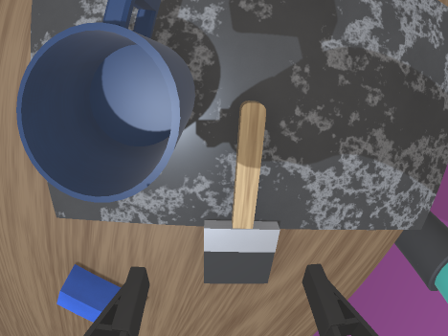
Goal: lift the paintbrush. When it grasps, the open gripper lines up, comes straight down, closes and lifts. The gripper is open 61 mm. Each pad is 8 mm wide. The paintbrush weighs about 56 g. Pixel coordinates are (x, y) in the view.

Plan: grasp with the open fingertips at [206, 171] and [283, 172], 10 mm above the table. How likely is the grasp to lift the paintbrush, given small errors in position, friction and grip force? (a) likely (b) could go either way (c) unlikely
b
